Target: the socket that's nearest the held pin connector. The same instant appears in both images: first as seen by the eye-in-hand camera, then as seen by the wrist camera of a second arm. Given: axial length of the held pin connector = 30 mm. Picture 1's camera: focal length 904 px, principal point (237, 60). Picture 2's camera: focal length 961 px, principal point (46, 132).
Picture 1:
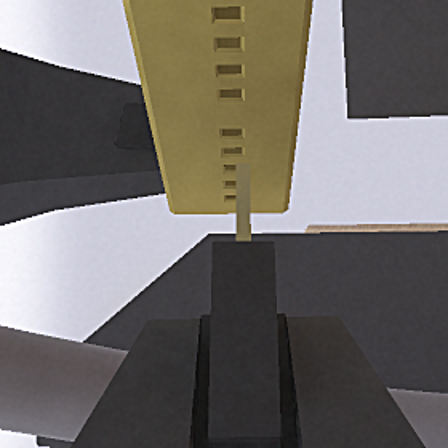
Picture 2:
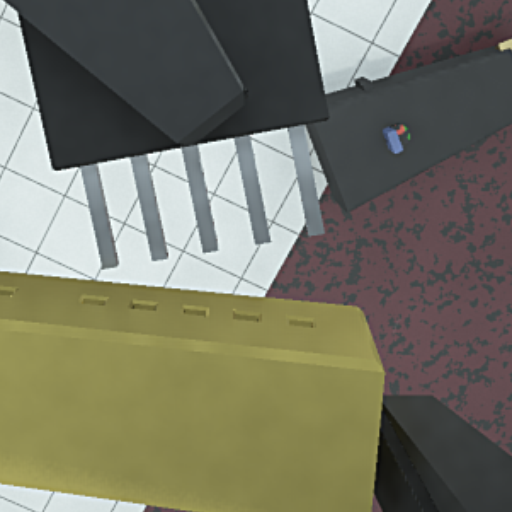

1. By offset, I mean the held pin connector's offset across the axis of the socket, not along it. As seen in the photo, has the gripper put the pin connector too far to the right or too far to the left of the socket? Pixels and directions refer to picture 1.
It has put it too far to the right.

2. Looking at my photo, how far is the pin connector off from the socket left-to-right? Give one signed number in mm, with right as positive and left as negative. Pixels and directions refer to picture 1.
+1 mm

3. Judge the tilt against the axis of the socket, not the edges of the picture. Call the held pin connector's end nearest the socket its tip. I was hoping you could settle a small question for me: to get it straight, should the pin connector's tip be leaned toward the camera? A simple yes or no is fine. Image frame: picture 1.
Yes

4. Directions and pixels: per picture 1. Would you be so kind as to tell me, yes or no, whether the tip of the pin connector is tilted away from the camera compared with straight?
Yes

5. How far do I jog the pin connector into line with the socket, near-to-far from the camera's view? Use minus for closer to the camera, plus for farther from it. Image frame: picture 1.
-1 mm
